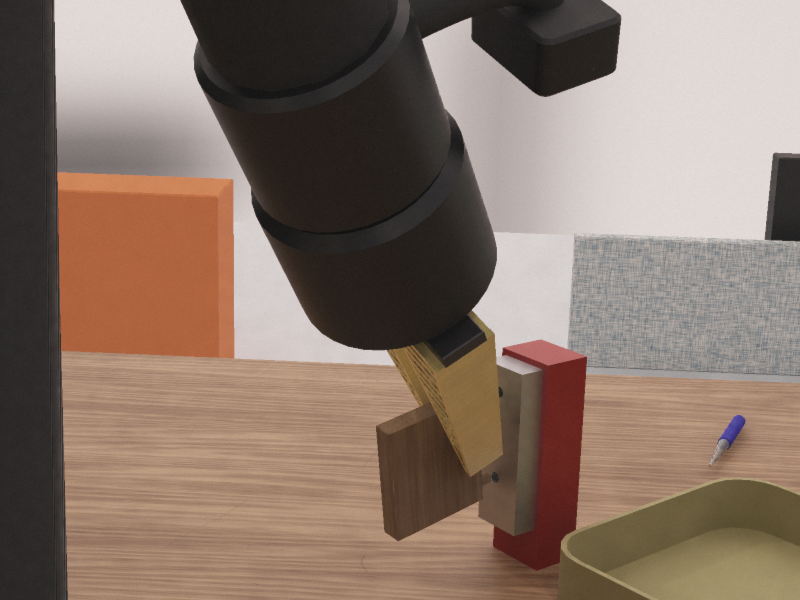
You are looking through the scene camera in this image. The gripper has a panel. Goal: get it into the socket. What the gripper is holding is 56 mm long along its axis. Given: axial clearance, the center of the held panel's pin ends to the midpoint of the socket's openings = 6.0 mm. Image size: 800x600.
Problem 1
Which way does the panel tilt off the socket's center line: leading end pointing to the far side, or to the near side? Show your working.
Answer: If it were straight, the panel would be seen about 52° from end-on
It's seen about 57° from end-on
Its back end leans 57 - 52 = 5° to the far side, so its leading end points to the near side
=> near side

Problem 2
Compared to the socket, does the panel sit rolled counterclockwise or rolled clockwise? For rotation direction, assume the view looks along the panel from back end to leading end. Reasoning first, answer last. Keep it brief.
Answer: Across its leading end, its midline runs from [484, 392] to [488, 481]
Matched to the socket, that would run from [482, 391] to [491, 482]
So it's rolled about 4° clockwise
=> clockwise

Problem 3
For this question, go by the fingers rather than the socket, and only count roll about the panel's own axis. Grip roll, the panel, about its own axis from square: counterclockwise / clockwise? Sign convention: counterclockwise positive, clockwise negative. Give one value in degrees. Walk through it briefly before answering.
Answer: Across its leading end, its midline runs from [484, 392] to [488, 481]
Square in the fingers, that would run from [494, 400] to [479, 474]
So it's rolled about 17° counterclockwise
=> 17

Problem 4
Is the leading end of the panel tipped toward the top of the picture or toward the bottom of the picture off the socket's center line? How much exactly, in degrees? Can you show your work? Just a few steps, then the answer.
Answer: Leading end at [486, 437]
50 mm back along its center line: [397, 479]
If it were straight, that would be at [396, 461]
The difference has a component of 17.8 px toward the bottom of the picture
At about 2.38 px/mm, that's 17.8 / 2.38 = 7.5 mm
Its back end leans asin(7.5 / 50) = 9° that way, so its leading end points toward the top of the picture
=> up, 9 deg

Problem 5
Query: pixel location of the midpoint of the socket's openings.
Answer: [497, 435]

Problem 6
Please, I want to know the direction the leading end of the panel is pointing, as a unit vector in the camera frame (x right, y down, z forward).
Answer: [0.79, -0.30, 0.53]

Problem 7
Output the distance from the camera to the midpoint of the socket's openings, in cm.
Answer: 63.8 cm

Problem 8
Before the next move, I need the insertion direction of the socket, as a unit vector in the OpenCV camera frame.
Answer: [0.80, -0.14, 0.59]
